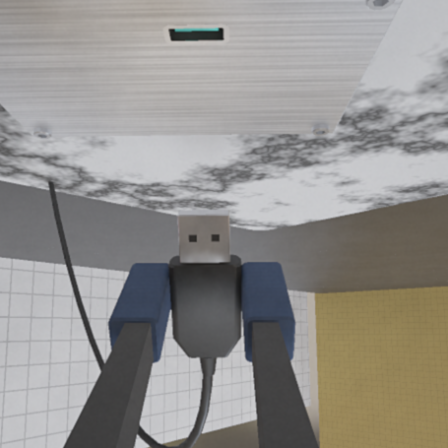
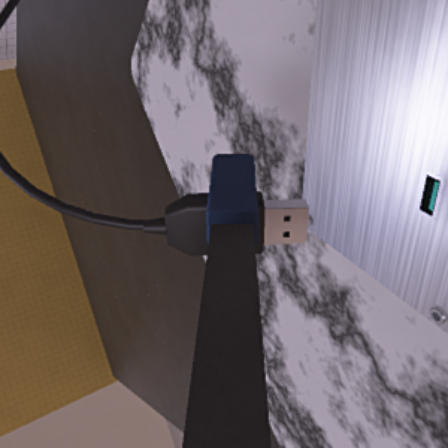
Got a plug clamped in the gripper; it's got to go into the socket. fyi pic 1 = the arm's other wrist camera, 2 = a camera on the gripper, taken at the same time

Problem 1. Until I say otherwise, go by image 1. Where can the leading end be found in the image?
(203, 212)
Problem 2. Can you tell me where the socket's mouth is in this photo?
(196, 34)
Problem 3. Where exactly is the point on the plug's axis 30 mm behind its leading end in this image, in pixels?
(207, 325)
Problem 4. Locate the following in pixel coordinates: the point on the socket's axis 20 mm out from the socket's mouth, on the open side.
(196, 118)
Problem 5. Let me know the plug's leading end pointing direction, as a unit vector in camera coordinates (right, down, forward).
[-0.02, -0.93, -0.35]
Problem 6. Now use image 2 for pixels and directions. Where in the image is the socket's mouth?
(429, 195)
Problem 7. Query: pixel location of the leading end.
(306, 221)
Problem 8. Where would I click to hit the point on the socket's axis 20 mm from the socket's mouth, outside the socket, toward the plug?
(382, 215)
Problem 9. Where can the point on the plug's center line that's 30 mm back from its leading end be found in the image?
(197, 224)
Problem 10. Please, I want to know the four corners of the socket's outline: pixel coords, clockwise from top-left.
(426, 174), (440, 180), (432, 216), (419, 209)
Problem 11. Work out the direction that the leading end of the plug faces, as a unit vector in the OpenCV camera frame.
[1.00, -0.03, 0.04]
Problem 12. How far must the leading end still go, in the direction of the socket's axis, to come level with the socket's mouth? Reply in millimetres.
38 mm
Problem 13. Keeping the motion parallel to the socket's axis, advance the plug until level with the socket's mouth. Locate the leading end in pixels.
(401, 184)
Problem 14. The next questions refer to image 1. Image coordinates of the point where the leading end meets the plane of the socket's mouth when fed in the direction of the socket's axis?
(203, 59)
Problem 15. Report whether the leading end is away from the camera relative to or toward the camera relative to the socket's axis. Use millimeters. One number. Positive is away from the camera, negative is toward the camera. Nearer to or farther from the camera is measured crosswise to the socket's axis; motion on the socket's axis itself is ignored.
10
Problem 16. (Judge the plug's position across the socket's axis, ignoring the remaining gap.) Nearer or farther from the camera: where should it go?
nearer
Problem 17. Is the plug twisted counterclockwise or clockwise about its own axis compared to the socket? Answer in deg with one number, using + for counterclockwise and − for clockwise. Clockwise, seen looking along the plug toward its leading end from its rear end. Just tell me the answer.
0
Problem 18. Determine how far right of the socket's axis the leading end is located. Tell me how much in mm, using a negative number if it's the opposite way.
2
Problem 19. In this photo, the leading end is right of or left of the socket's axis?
right
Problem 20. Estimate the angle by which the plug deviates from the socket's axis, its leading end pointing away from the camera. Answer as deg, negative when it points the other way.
-29
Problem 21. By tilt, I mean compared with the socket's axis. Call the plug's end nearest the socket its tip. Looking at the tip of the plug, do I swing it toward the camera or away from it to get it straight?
Away
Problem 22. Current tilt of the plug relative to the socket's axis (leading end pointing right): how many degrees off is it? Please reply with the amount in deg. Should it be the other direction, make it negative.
-2
